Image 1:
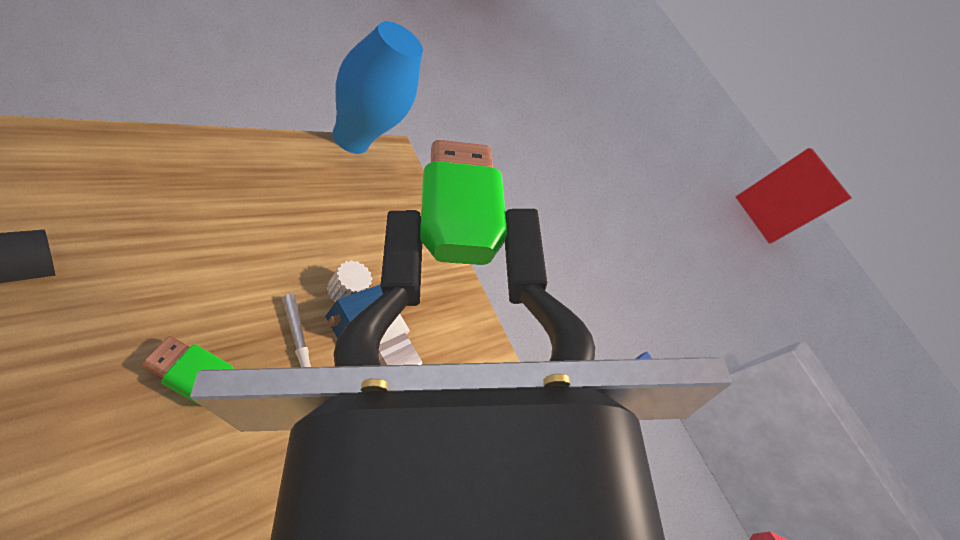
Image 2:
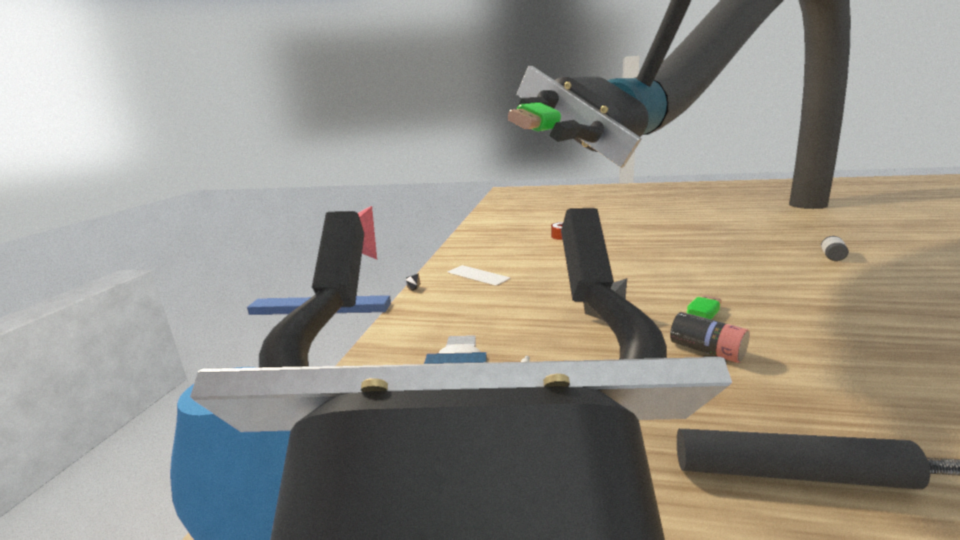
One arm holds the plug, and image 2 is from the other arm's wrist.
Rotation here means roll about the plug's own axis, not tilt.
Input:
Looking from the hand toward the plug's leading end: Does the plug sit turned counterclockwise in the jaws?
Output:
No

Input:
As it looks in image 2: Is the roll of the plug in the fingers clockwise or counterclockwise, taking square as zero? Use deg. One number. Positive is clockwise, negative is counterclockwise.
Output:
-10

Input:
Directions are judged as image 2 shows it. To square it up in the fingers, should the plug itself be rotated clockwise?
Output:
Yes

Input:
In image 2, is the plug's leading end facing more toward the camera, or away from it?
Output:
Toward
